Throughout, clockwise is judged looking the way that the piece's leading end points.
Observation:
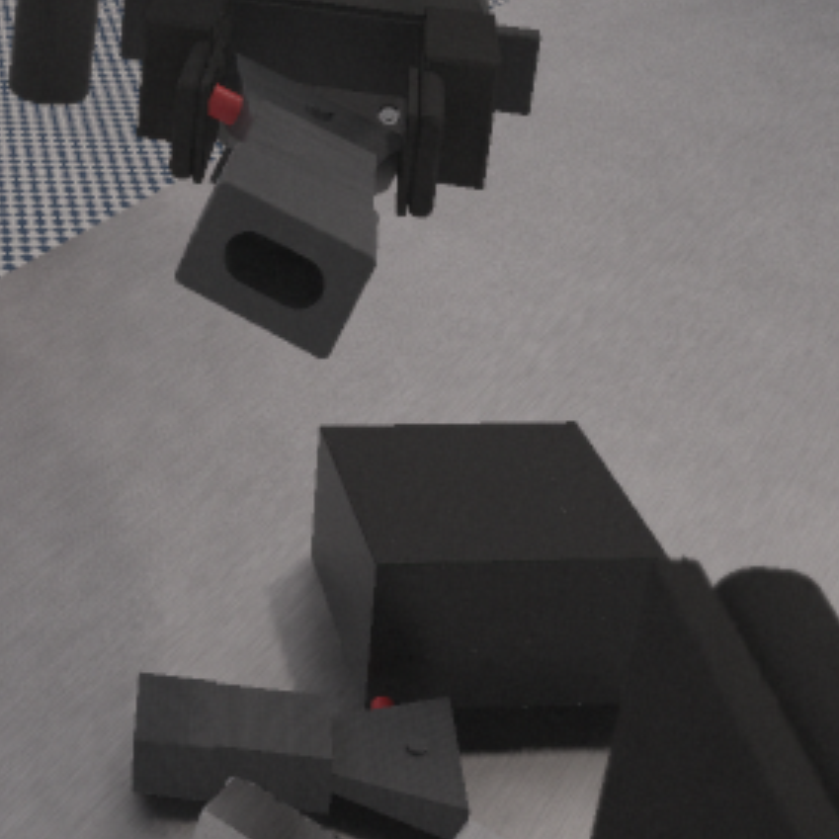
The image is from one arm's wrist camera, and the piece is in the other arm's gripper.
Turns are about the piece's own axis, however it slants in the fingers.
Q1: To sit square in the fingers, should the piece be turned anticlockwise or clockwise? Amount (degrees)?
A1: 19° clockwise
